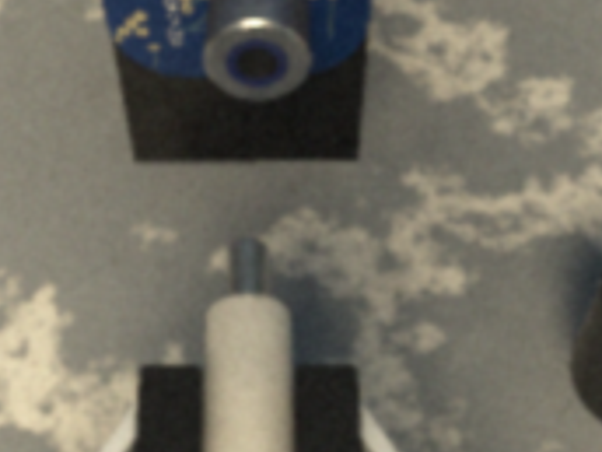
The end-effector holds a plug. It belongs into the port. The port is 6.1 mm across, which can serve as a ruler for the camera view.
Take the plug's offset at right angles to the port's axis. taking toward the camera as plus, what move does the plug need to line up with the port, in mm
+2.4 mm
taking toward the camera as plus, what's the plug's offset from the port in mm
-2.4 mm
